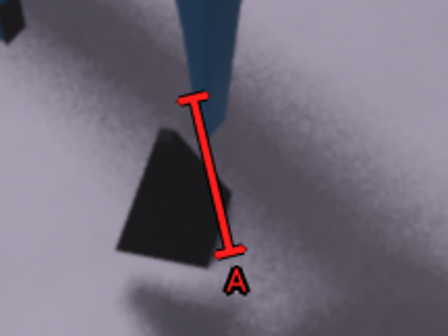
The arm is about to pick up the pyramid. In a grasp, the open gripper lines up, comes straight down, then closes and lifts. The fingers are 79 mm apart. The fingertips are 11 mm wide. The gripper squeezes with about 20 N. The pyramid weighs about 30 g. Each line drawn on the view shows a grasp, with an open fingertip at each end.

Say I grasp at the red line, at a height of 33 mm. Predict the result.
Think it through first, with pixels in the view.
Open fingertips: (193, 98) and (229, 252)
Way in: clear.
The fingers overlap it by 6 mm from their tips.
They meet a corner or a slope.
That's too steep for friction to hold.
Answer: It slips out as the fingers close.
